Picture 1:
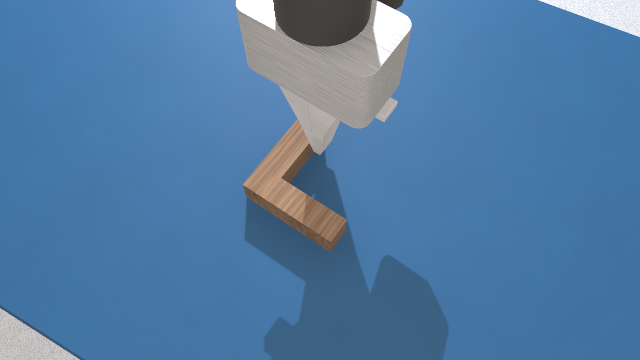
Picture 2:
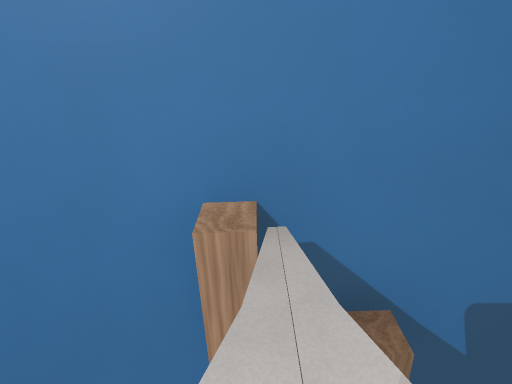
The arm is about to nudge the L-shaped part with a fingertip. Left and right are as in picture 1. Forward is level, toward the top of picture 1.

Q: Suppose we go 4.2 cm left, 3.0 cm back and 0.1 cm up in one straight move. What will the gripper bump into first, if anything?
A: The L-shaped part
